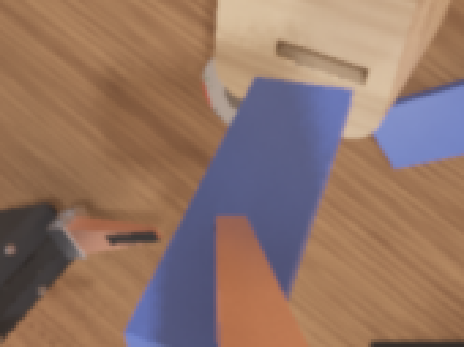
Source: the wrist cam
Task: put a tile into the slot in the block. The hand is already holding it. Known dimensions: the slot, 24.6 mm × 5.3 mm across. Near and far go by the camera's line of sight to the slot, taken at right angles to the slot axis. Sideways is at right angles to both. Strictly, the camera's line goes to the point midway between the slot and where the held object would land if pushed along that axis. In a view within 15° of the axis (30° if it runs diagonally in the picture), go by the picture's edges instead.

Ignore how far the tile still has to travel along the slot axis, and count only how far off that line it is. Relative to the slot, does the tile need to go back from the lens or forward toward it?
Forward toward the lens, 2.4 mm.
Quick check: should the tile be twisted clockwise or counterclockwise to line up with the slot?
clockwise
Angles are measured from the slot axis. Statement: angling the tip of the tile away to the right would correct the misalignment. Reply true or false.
true
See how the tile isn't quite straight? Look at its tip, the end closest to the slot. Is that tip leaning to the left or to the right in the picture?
Left
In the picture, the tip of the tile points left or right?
left
